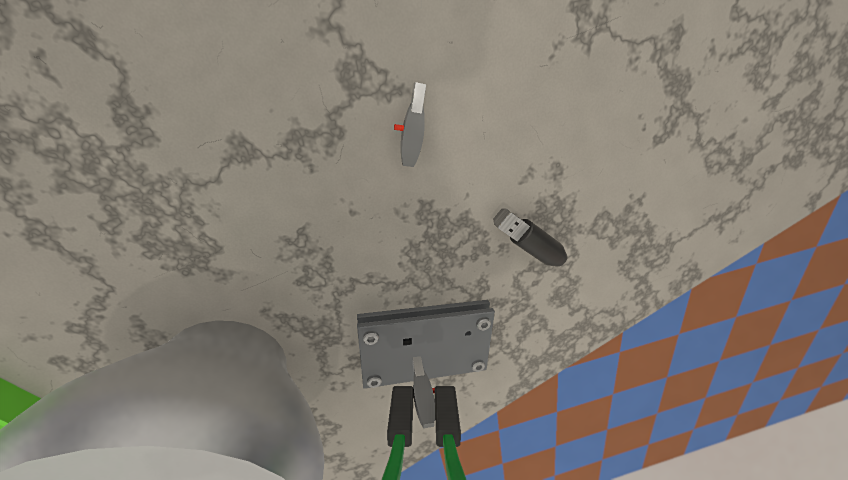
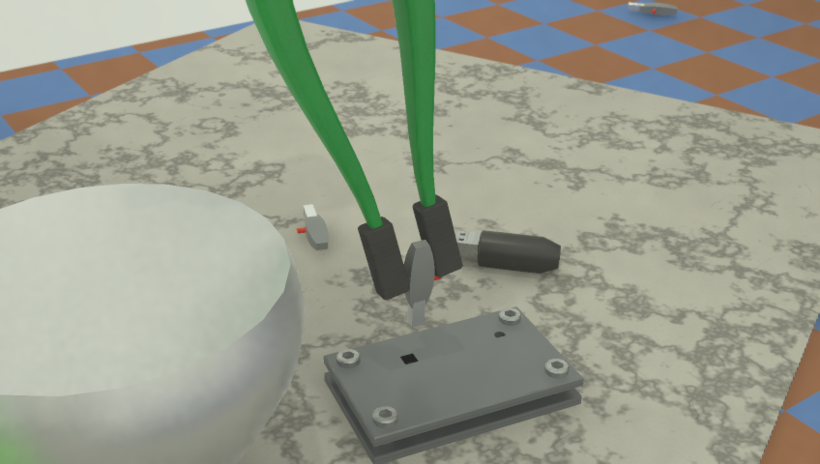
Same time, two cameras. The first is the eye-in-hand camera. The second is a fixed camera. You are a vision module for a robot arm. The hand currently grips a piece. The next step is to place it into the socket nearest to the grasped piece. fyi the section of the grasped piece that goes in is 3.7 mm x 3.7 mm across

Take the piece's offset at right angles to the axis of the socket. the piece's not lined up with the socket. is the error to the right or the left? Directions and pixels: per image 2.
to the right

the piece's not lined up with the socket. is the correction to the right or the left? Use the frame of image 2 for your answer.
to the left

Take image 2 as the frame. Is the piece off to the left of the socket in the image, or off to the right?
It's off to the right.

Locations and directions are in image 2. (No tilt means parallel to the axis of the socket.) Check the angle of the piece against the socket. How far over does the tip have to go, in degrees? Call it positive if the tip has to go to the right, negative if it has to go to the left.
+2°

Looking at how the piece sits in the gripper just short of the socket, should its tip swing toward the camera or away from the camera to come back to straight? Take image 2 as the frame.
Its tip should swing 7° toward the camera.

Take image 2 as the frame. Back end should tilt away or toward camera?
away

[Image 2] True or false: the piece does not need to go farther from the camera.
True

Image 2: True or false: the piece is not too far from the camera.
False

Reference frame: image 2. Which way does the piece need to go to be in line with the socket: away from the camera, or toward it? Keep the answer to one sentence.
It needs to go toward the camera.
